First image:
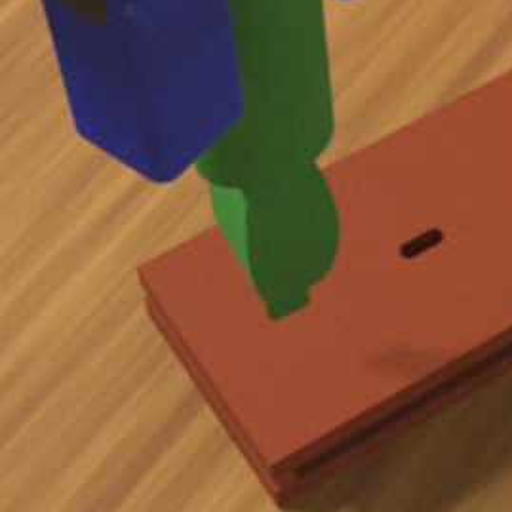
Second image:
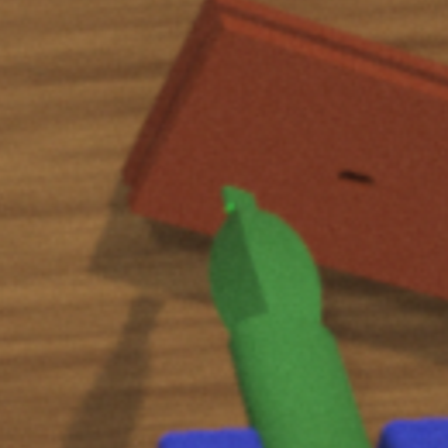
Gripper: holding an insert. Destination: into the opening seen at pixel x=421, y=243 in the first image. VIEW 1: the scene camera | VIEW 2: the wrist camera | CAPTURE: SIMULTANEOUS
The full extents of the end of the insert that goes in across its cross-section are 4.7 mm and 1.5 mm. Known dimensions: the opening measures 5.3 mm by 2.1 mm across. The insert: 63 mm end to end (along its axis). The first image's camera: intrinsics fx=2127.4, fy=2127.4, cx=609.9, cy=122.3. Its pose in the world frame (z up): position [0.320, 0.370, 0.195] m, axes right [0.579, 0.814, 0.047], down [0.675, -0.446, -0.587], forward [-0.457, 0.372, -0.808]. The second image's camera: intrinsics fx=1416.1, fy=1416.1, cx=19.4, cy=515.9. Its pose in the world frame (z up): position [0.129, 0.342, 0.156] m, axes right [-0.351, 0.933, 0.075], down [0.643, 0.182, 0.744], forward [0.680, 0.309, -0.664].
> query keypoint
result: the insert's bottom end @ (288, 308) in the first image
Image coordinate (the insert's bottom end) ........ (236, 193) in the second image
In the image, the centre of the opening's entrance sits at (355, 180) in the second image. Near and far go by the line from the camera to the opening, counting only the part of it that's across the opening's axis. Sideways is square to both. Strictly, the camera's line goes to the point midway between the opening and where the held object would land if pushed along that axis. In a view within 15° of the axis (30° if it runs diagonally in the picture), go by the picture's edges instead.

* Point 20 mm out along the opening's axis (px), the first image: (417, 134)
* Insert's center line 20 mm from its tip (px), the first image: (272, 198)
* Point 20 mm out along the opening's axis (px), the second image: (393, 275)
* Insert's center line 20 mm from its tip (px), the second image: (267, 294)
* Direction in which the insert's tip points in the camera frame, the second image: [-0.07, -0.74, 0.66]
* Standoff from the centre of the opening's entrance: 7 mm
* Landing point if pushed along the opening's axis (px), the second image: (227, 163)
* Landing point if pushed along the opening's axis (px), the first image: (293, 341)
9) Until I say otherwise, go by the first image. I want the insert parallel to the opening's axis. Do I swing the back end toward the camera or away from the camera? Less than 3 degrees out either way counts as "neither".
neither
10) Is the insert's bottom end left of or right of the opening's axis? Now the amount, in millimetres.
14 mm left
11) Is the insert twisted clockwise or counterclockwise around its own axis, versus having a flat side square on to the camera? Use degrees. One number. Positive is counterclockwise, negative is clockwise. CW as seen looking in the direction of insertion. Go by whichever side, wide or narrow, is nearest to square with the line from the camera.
20
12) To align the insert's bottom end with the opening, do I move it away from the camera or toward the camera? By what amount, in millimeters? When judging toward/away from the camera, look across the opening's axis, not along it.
10 mm away
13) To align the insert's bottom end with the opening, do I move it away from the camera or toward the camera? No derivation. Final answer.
Away
